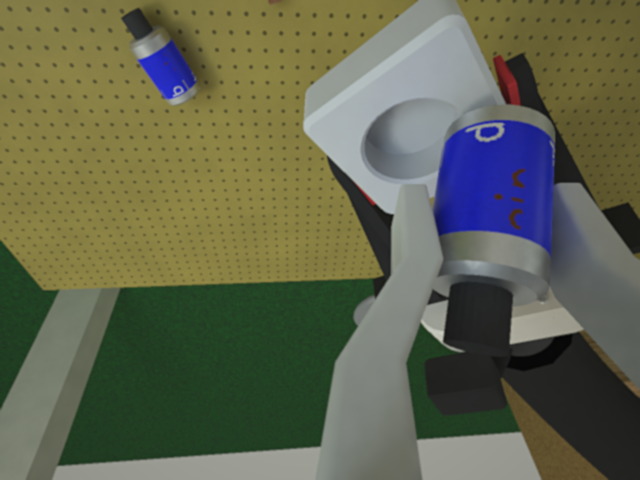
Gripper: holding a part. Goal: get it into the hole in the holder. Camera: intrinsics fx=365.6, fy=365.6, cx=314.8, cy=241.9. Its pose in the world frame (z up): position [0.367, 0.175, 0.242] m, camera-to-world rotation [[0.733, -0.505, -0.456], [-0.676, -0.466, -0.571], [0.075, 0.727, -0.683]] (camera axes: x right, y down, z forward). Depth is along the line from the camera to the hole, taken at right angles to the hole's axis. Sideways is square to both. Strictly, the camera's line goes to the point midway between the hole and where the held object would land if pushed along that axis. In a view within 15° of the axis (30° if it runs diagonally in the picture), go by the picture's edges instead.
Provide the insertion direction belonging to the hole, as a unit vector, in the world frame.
[0.14, 0.01, -0.99]
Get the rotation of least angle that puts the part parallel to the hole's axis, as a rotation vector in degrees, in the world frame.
[-3, 21, 0]
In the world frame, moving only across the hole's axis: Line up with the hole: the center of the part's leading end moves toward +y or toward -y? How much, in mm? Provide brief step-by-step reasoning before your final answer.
Move to the right ≈ -19.9 mm, along [0.96, -0.22, 0.14]
Move away from the viewer ≈ -1.6 mm, along [-0.22, -0.97, -0.05]
y: -19.9 × -0.22 + -1.6 × -0.97 = 5.9 mm
=> +y, 5.9 mm
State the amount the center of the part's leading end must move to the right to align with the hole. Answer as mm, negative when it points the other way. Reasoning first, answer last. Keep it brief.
Leading end at (496, 134), hole at (413, 146)
Gap along the axis ≈ 5.7 mm
Pushed straight in, it lands at (490, 120)
Its miss has a component of 81.1 px to the right
Scale that way ≈ 4.07 px/mm
Offset = 81.1 / 4.07 = 19.9 mm
=> -19.9
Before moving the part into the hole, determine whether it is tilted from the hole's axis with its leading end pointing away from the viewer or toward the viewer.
toward
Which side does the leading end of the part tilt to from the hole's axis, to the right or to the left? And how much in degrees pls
right, 20°
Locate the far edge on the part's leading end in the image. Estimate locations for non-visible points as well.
(502, 158)
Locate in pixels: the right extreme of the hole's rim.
(464, 126)
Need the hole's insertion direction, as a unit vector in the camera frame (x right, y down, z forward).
[0.02, -0.80, 0.60]
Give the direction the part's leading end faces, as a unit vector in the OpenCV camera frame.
[0.25, -0.91, 0.34]
